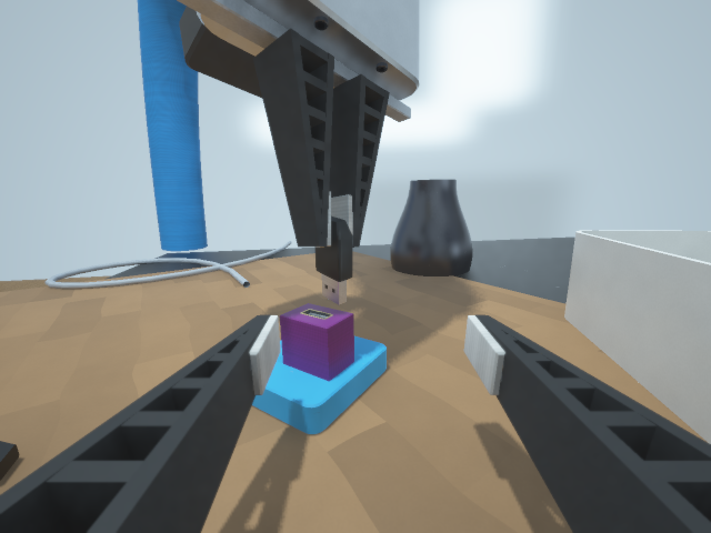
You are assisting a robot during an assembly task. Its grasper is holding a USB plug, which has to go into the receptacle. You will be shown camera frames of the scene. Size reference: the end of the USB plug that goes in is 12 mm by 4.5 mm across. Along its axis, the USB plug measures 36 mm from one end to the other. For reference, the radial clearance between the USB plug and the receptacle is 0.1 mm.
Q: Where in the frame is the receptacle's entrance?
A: [316, 314]
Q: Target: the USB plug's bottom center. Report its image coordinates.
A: [334, 298]
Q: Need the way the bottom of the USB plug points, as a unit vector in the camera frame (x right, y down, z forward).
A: [-0.01, 0.93, 0.38]
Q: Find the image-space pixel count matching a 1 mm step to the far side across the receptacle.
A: 0.9
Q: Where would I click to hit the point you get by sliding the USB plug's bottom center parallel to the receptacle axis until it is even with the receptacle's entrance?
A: [334, 306]
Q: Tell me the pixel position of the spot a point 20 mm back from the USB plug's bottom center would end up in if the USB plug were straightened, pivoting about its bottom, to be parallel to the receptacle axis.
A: [332, 254]
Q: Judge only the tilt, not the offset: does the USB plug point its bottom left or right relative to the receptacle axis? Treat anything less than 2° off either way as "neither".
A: neither
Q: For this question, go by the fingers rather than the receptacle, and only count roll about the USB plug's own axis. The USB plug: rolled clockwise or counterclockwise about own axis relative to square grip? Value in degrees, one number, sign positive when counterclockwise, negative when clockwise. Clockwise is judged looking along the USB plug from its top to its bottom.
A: -4
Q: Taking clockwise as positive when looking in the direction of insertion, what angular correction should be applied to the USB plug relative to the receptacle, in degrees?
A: -15°
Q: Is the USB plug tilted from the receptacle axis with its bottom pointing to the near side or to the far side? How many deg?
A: Far side, 10°
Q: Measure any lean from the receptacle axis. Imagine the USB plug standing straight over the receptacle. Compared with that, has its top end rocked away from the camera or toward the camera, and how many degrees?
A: Toward the camera, 10 degrees.
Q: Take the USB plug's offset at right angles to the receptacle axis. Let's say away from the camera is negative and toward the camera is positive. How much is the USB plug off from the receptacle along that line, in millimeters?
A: -8.8 mm
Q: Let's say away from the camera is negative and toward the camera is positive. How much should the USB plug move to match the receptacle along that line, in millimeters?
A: +8.8 mm
